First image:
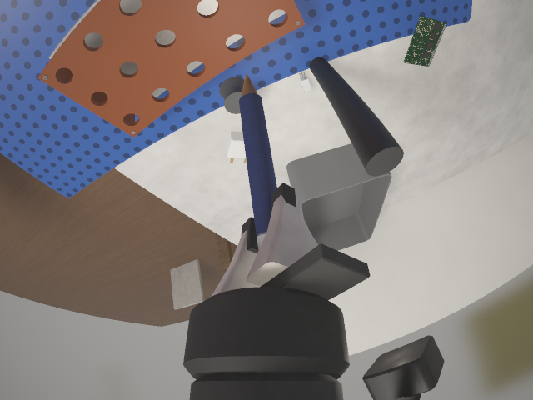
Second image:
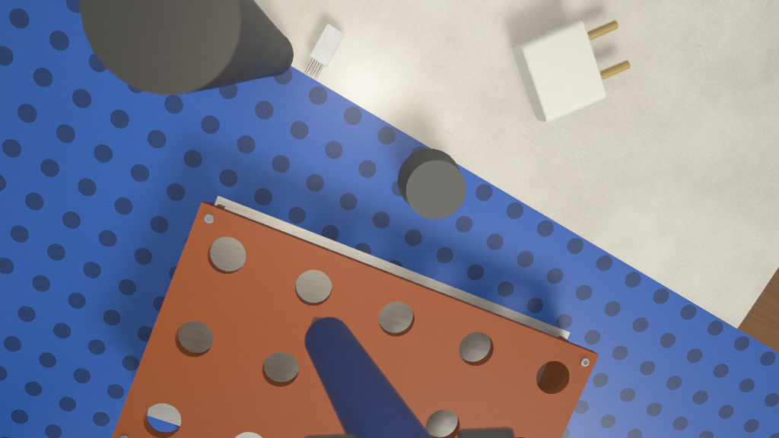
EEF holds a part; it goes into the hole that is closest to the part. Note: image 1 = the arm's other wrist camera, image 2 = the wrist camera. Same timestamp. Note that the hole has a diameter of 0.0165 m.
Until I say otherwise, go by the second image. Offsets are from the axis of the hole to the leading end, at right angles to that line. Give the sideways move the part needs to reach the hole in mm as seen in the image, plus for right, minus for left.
-2.3 mm

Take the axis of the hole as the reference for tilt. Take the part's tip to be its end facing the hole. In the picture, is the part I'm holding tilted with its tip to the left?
Yes
